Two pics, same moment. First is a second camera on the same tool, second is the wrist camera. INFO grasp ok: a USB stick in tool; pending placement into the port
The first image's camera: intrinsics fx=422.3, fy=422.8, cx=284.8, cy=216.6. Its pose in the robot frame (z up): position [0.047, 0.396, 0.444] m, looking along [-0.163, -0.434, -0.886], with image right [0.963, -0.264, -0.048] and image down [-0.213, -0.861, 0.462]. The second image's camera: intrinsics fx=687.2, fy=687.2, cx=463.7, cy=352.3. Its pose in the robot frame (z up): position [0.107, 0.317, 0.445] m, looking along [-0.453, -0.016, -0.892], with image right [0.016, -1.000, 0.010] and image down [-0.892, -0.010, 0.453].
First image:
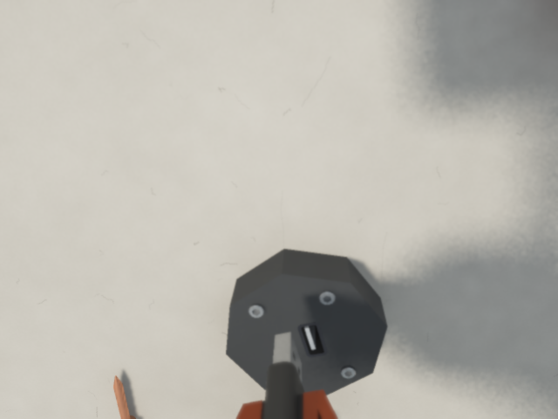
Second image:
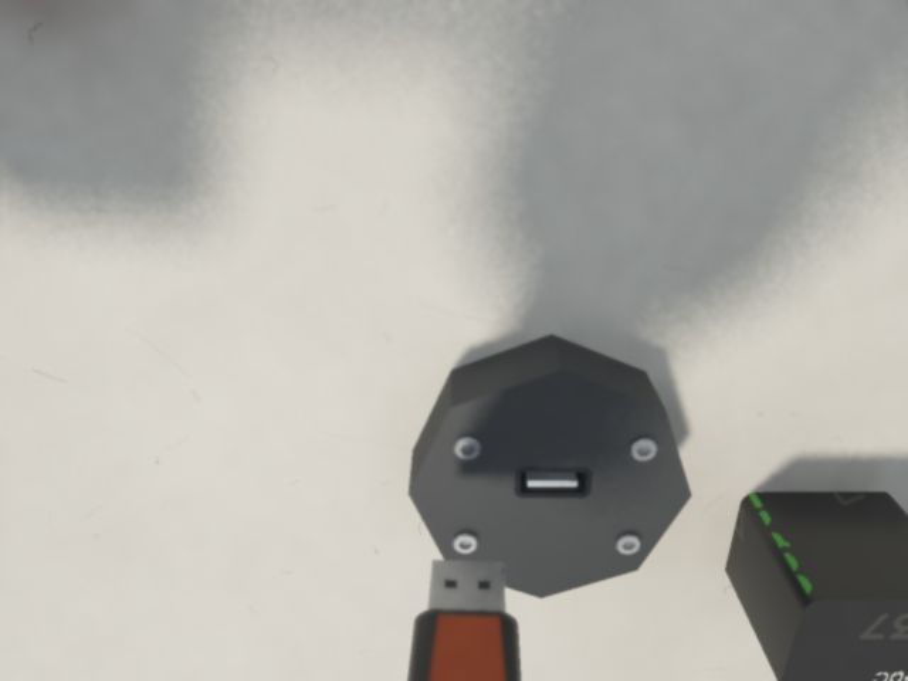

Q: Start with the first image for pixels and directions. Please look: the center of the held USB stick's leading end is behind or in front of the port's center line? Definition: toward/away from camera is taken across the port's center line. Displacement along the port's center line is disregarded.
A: in front

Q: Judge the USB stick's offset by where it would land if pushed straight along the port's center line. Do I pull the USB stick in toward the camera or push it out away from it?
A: Push it out away from the camera, 15.4 mm.

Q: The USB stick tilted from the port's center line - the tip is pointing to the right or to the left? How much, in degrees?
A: 1° left

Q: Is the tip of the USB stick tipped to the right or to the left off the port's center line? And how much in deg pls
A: 1° left

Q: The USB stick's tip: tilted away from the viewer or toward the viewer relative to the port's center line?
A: away

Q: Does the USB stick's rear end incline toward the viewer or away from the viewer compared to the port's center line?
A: toward

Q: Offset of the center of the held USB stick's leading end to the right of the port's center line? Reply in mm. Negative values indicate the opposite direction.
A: -7.2

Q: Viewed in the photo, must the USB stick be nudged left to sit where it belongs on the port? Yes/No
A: No

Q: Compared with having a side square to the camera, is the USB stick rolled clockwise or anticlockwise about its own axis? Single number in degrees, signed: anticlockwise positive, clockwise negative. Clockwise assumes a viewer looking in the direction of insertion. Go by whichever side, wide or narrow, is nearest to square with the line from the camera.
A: 16
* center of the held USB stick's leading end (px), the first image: (288, 349)
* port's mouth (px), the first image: (312, 340)
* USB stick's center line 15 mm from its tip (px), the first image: (287, 393)
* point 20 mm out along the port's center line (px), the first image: (313, 389)
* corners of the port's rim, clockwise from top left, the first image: (300, 327), (315, 324), (324, 352), (309, 355)
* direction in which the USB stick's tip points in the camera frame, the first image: [0.03, -0.42, 0.91]
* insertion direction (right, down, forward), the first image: [0.05, -0.46, 0.89]
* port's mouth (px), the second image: (553, 482)
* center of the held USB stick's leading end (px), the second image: (467, 570)
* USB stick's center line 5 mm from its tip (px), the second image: (467, 592)
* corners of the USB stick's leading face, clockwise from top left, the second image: (432, 558), (504, 560), (502, 581), (432, 579)
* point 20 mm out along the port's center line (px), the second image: (568, 557)
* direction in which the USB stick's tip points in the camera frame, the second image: [0.03, -0.42, 0.91]
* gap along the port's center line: 20.0 mm
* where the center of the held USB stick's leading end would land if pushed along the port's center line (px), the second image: (466, 494)
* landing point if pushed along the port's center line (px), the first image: (291, 302)
